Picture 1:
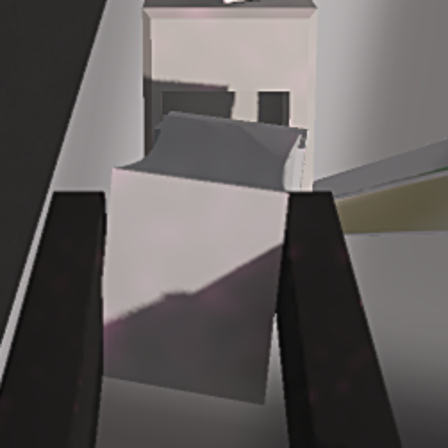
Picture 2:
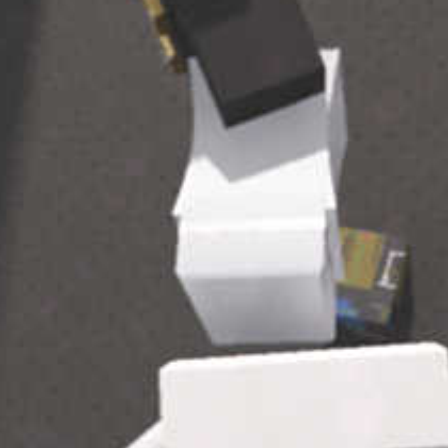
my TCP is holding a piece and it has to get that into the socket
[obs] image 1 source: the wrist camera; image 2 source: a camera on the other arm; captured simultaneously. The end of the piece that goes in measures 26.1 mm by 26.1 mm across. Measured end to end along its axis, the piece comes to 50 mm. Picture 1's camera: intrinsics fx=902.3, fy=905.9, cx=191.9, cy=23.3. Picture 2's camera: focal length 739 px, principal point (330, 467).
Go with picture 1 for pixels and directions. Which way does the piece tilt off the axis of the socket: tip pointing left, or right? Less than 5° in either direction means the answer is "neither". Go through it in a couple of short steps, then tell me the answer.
Tip at (232, 185)
50 mm back along its center line: (188, 286)
If it were straight, that would be at (248, 321)
The difference has a component of 55.7 px left
At about 7.28 px/mm, that's 55.7 / 7.28 = 7.7 mm
Its back end leans asin(7.7 / 50) = 9° that way, so its tip points right
Answer: Right
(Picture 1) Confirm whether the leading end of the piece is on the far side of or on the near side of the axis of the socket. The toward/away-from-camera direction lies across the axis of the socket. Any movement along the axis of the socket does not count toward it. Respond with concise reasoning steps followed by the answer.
Picture 1: tip at (232, 185), socket at (224, 153)
Picture 2: tip at (261, 312), socket at (274, 380)
Let g be the gap along the axis, d the offset away from picture 1's camera, and s the offset to the right in picture 1
s ≈ 0.8 mm
In picture 1 it looks 6.1 mm out along the axis: 0.34 g + 0.94 d - 0.01 s = 6.1
In picture 2 it looks 13.0 mm out along the axis: 0.97 g + 0.02 d + 0.26 s = 13.0
Solving: g = 13.2 mm, d = 1.7 mm
Answer: Far side
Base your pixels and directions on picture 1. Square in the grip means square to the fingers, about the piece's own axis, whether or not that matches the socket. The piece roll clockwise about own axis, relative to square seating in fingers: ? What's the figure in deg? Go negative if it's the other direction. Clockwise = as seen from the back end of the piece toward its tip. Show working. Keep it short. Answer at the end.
Across its tip, its midline runs from (169, 176) to (297, 194)
Square in the fingers, that would run from (169, 182) to (297, 188)
So it's rolled about 6° clockwise
Answer: 6
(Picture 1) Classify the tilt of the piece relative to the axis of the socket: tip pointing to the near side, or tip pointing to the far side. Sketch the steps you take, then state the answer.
Tip at (232, 185)
50 mm back along its center line: (188, 286)
If it were straight, that would be at (248, 321)
The difference has a component of 37.6 px to the near side
At about 6.71 px/mm, that's 37.6 / 6.71 = 5.6 mm
Its back end leans asin(5.6 / 50) = 6° that way, so its tip points to the far side
Answer: Far side
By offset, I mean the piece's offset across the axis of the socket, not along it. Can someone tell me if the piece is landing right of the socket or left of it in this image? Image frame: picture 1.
It's landing right of it.
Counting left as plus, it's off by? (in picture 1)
-0.8 mm
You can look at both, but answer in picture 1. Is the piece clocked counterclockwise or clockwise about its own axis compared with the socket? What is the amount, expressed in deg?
5° clockwise
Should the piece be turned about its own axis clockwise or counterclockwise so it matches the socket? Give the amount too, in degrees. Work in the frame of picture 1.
5° counterclockwise
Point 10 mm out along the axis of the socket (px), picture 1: (226, 171)
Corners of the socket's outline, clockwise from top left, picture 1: (160, 91), (290, 91), (287, 213), (161, 213)
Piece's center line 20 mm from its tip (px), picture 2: (266, 223)
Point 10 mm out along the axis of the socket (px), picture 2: (271, 330)
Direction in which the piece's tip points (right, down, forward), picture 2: [-0.02, 0.95, -0.30]
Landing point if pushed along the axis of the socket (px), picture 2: (265, 379)
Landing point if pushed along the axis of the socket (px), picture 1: (229, 160)
